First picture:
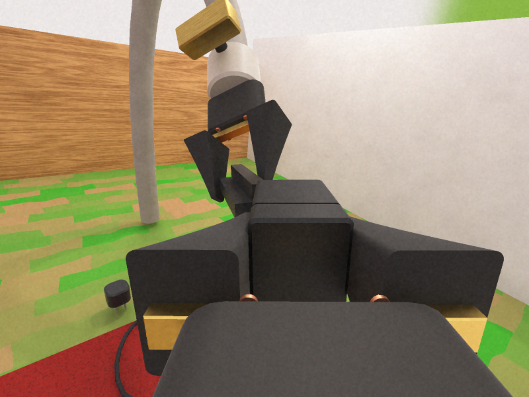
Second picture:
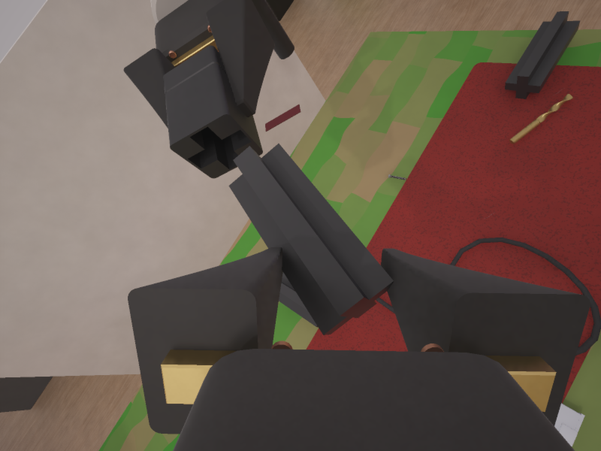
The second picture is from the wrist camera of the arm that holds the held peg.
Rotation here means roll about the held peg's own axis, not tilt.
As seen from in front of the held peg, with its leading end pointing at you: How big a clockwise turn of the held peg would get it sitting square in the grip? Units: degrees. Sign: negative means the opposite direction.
-23.6
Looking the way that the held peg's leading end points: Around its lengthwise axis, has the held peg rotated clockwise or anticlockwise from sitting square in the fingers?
anticlockwise
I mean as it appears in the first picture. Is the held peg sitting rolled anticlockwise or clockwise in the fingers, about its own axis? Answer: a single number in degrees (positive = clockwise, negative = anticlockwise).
23.6
